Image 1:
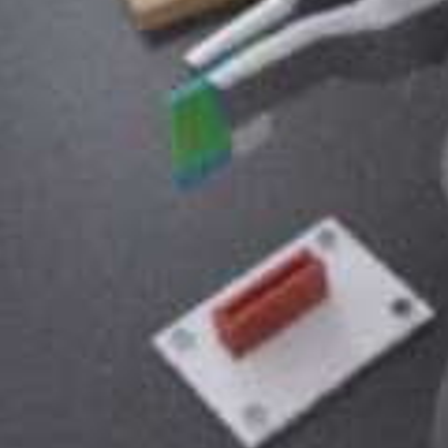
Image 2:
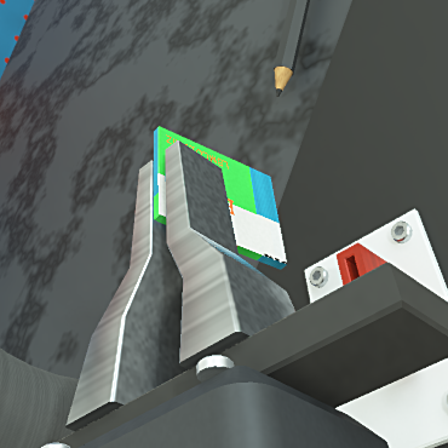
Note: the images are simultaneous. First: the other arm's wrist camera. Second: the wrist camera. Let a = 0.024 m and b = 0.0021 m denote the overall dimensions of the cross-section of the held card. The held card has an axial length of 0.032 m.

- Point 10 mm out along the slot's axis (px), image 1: [261, 260]

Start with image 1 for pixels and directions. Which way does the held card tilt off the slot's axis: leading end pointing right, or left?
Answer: Left
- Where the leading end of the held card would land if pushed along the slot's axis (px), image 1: [251, 271]

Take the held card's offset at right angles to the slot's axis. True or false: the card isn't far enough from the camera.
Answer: False

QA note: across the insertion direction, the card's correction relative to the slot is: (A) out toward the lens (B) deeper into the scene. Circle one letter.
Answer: A
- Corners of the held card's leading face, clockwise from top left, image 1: [178, 186], [266, 129], [271, 135], [184, 193]
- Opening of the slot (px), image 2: [359, 298]
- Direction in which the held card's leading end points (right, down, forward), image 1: [-0.14, 0.47, 0.87]
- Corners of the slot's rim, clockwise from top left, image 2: [344, 258], [352, 254], [376, 343], [367, 347]

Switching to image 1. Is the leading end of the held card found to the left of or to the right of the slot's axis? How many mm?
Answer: Left, 3.0 mm
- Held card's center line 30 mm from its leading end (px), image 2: [164, 173]
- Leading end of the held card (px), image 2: [275, 220]
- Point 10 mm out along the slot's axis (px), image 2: [335, 283]
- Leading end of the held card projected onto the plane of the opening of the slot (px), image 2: [379, 287]
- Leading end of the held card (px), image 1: [225, 160]
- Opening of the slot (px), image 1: [267, 286]

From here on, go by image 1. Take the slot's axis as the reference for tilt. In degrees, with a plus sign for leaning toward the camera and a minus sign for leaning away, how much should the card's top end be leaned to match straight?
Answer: -9°

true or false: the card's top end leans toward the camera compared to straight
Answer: true

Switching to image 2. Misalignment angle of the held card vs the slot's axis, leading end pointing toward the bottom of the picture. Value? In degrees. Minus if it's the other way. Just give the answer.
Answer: -8

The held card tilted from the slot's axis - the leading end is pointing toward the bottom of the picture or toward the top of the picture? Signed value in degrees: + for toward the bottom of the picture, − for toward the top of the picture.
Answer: -8

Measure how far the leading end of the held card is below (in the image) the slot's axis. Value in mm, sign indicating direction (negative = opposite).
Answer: -5.0

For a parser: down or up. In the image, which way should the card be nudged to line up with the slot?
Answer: down
